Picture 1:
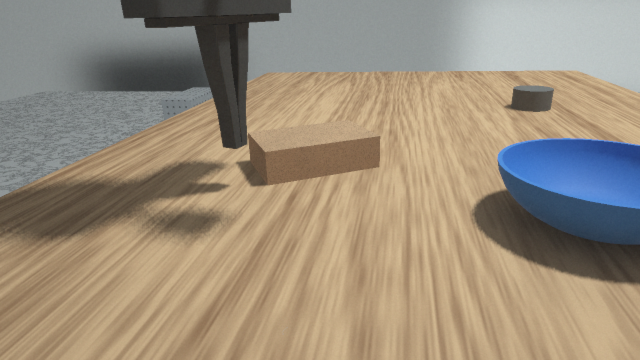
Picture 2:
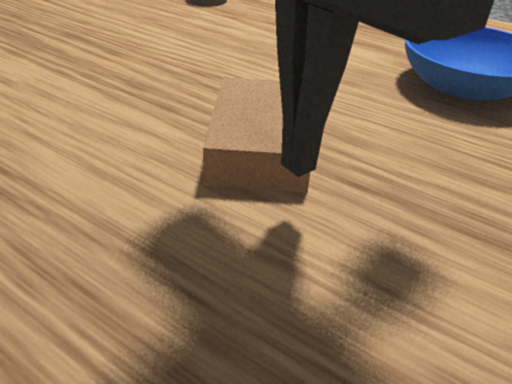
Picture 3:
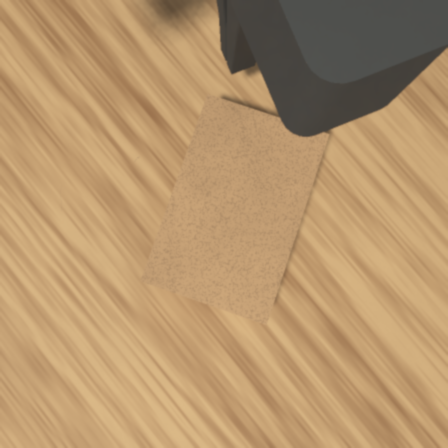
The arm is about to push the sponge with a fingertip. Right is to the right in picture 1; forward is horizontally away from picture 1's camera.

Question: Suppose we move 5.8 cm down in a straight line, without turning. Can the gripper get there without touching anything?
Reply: No
